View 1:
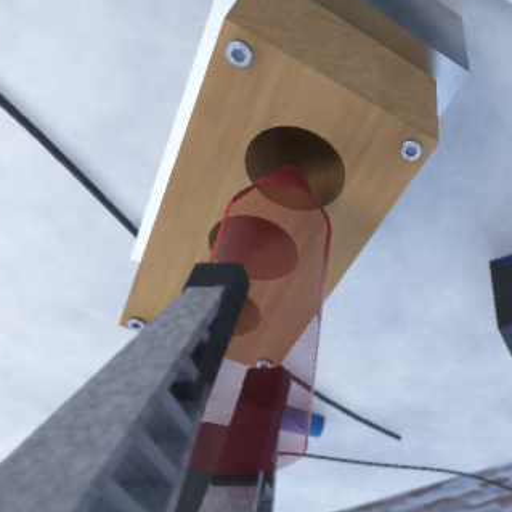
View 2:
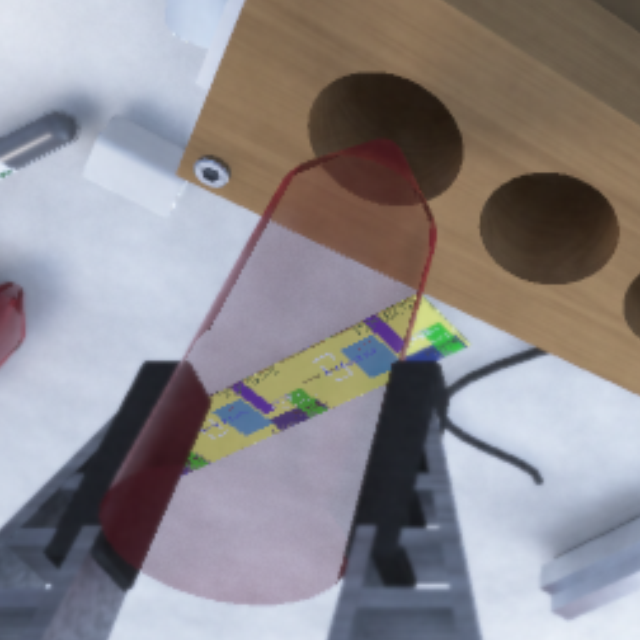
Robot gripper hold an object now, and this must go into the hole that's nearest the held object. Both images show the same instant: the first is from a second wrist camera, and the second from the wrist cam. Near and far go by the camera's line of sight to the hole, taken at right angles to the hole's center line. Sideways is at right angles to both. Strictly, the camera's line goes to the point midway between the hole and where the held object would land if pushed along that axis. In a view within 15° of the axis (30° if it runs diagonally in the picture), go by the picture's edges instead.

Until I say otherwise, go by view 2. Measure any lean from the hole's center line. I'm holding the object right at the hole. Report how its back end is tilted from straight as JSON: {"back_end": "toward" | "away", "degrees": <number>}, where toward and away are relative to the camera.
{"back_end": "toward", "degrees": 2}
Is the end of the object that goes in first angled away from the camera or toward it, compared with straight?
away
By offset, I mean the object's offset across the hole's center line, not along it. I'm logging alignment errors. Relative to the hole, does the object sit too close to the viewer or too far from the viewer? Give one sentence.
It sits too far from the viewer.
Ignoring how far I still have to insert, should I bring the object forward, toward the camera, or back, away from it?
I should bring it forward.
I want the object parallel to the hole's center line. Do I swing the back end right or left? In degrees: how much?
Right, 1°
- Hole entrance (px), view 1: [295, 171]
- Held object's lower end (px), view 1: [290, 174]
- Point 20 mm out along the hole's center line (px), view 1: [283, 214]
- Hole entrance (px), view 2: [386, 143]
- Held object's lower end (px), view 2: [385, 154]
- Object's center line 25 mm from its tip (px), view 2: [352, 233]
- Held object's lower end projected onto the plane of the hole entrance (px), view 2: [387, 148]
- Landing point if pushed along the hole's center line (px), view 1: [291, 170]
